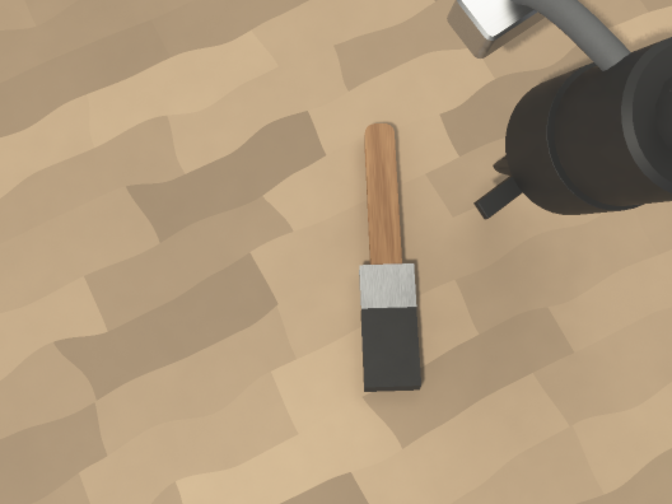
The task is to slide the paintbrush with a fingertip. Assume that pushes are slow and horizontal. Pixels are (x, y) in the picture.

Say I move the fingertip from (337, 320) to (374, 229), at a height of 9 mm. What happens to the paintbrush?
It slides along with almost no turn.
